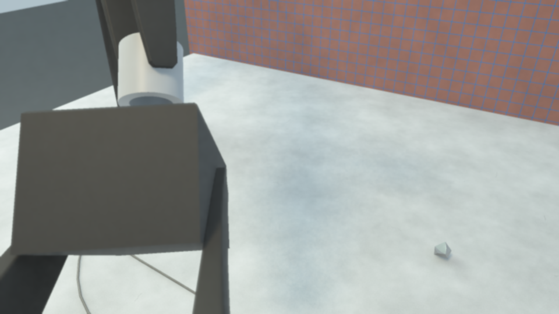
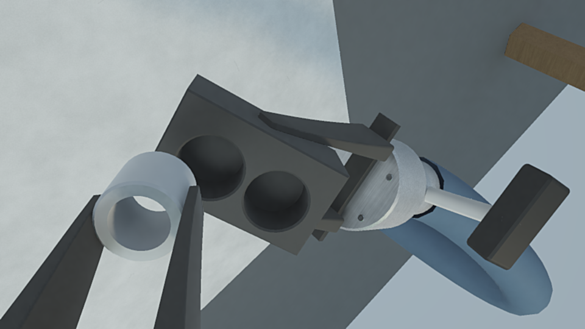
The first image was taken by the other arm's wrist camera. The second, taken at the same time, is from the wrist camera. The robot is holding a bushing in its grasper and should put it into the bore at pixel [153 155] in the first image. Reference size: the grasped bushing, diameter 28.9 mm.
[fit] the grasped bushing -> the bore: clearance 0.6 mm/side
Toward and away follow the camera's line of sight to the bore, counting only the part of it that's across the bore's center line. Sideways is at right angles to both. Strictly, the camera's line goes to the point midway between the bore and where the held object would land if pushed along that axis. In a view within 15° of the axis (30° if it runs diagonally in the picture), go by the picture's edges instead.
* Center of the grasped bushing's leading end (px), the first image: [151, 104]
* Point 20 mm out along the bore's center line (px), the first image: [154, 108]
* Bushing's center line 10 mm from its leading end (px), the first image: [151, 83]
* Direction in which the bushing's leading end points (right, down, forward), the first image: [0.07, 0.97, -0.23]
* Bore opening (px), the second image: [209, 168]
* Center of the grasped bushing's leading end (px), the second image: [157, 187]
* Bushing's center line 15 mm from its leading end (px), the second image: [148, 205]
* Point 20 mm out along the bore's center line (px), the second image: [205, 186]
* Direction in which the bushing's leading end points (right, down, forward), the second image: [-0.08, -0.35, 0.93]
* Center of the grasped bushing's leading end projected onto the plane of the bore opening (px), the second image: [170, 161]
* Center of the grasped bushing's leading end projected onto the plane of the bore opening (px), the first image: [151, 164]

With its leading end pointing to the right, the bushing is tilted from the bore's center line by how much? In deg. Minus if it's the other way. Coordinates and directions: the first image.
0

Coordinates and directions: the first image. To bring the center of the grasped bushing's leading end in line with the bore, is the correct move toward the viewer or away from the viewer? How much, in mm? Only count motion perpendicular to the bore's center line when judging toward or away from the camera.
17 mm toward

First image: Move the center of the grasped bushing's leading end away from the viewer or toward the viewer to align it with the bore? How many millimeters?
17 mm toward
